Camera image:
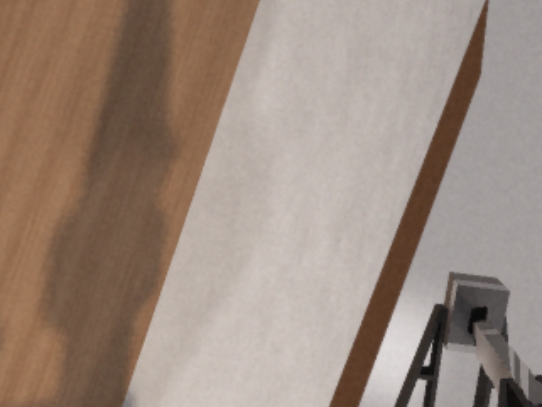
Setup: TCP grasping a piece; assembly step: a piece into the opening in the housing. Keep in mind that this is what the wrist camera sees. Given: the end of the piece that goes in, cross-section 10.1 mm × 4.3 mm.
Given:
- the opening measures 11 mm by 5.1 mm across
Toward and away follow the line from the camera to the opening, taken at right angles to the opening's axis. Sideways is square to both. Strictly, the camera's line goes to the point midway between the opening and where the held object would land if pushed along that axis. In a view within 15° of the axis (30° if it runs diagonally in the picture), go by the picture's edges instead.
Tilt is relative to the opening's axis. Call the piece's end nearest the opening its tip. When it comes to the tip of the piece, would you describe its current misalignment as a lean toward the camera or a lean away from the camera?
Toward

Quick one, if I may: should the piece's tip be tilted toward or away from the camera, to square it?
Away

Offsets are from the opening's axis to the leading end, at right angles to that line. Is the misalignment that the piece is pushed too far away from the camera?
Yes

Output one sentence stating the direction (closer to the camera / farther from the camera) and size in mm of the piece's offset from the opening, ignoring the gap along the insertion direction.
The piece is 4 mm farther from the camera.

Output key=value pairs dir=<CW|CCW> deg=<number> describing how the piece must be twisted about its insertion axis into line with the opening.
dir=CW deg=13

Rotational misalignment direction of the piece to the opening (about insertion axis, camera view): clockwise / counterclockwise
counterclockwise

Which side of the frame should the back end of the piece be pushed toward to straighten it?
Left
